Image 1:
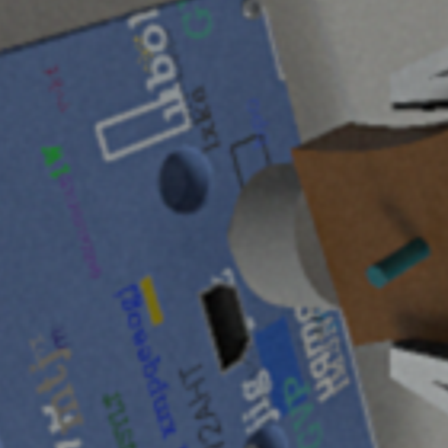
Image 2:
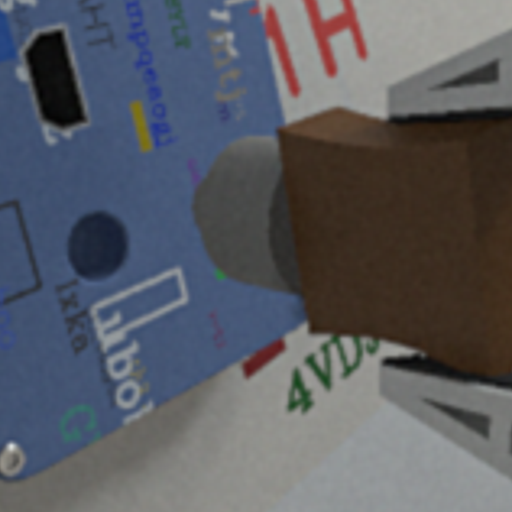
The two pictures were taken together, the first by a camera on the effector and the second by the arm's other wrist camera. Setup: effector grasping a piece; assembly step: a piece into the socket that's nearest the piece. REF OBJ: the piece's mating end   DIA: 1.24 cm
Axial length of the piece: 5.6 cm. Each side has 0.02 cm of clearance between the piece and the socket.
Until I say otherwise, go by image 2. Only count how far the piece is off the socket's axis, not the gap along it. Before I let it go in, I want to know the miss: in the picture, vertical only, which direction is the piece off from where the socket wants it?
Up
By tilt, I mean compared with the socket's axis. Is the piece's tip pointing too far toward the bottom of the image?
No
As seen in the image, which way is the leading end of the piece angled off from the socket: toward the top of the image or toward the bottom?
top
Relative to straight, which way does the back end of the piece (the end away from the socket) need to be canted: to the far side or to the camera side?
Camera side
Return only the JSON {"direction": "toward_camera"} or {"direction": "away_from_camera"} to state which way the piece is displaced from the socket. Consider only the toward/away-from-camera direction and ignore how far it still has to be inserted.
{"direction": "away_from_camera"}
